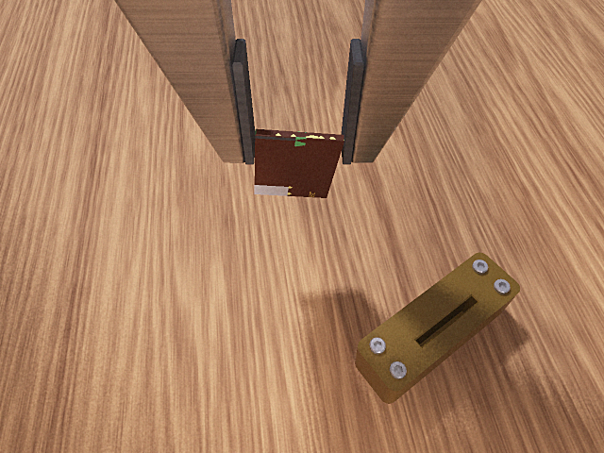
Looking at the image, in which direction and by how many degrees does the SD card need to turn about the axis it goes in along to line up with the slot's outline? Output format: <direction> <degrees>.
counterclockwise 36
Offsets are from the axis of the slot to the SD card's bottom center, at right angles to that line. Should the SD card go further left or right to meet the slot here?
right
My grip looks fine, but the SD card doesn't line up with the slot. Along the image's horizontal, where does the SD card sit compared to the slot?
To the left of it.
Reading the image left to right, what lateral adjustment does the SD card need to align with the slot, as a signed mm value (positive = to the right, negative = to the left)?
+55.2 mm
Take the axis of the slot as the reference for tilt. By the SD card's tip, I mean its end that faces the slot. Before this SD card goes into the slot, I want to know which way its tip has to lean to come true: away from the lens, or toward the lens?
Toward the lens
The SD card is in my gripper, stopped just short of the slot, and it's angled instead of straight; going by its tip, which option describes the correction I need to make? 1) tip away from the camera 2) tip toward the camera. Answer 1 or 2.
2
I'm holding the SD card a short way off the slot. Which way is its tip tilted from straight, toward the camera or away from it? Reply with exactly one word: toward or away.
away
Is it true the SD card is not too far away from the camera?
No
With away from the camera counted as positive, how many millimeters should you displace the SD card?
-27.1 mm
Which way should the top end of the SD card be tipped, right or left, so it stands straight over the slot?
It should be tipped left.
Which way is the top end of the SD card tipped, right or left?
It's tipped right.
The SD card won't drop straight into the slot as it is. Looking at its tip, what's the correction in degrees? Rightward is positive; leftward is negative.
+10°
